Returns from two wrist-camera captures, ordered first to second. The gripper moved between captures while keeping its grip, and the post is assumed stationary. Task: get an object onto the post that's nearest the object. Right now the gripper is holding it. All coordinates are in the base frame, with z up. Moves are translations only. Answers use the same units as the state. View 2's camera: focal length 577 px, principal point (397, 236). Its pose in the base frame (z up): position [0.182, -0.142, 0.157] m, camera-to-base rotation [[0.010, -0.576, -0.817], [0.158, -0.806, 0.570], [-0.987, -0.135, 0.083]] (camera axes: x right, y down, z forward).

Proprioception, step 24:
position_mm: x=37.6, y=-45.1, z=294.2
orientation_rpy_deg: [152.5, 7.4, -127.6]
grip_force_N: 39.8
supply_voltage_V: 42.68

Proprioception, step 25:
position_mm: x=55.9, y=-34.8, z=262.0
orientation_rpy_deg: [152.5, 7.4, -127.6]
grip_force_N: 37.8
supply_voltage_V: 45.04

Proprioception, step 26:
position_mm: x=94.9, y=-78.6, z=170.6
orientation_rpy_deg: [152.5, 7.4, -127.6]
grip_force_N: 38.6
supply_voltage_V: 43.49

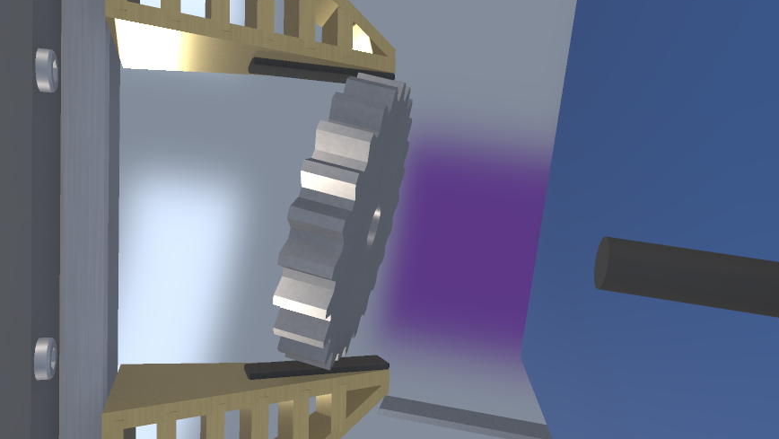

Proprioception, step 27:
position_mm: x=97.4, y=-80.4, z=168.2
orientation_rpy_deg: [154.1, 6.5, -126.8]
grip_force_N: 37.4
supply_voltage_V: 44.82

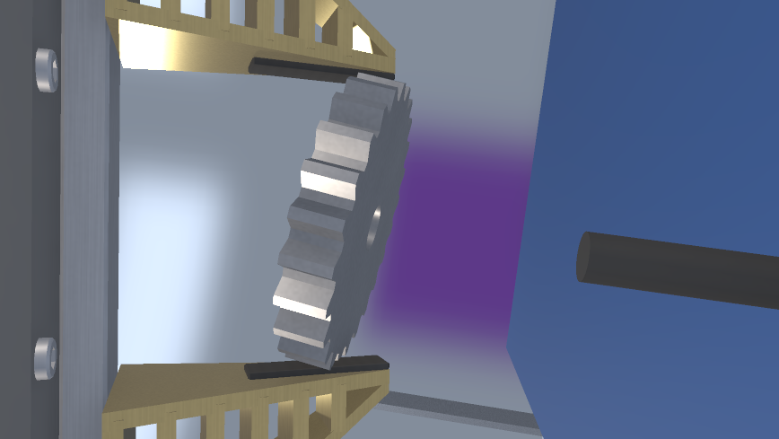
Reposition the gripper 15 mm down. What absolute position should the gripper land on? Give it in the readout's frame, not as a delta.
x=97.4, y=-80.4, z=153.2
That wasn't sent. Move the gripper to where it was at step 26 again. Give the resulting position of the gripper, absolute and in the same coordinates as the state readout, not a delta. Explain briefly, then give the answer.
Now at x=97.4, y=-80.4, z=168.2
Move by x=-2.5, y=1.8, z=2.4
x: 97.4 - 2.5 = 94.9
y: -80.4 + 1.8 = -78.6
z: 168.2 + 2.4 = 170.6
So: x=94.9, y=-78.6, z=170.6
